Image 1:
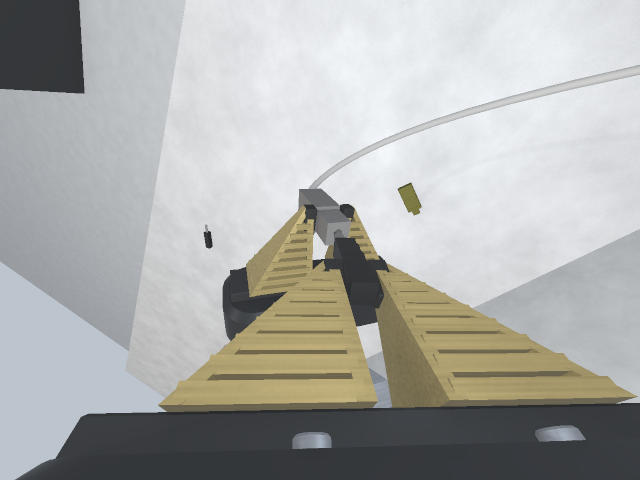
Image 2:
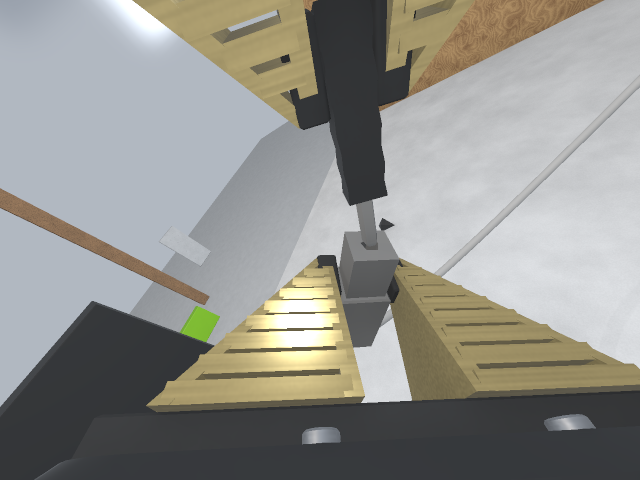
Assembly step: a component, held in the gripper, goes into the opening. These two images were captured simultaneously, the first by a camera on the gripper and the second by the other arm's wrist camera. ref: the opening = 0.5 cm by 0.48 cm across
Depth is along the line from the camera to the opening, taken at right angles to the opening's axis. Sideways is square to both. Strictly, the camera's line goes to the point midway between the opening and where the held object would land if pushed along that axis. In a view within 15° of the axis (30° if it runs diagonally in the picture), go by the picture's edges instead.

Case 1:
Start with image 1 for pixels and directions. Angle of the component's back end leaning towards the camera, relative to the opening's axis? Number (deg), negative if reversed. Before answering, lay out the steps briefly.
If it were straight, the component would be seen about 39° from end-on
It's seen about 23° from end-on
Its back end leans 39 - 23 = 16° towards the camera, so its tip points away from the camera
Answer: 16

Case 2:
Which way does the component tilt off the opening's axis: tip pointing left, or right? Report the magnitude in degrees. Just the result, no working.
7° right

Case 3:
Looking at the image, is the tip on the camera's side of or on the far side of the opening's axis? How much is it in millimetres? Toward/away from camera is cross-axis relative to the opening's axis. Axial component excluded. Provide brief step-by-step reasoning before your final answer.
Image 1: tip at (338, 234), opening at (338, 233)
Image 2: tip at (370, 243), opening at (370, 244)
Let g be the gap along the axis, d the offset away from image 1's camera, and s the offset to the right in image 1
s ≈ -0.1 mm
In image 1 it looks 0.5 mm out along the axis: 0.62 g + 0.78 d = 0.5
In image 2 it looks 0.3 mm out along the axis: 0.78 g - 0.25 d + 0.58 s = 0.3
Solving: g = 0.5 mm, d = 0.2 mm
Answer: 0.2 mm to the far side
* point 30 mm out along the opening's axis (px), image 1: (369, 270)
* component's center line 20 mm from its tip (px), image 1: (345, 252)
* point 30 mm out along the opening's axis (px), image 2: (400, 127)
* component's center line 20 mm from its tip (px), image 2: (360, 174)
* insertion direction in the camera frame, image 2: [-0.03, 0.76, 0.65]
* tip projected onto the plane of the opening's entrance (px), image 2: (370, 245)
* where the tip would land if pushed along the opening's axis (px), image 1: (337, 234)
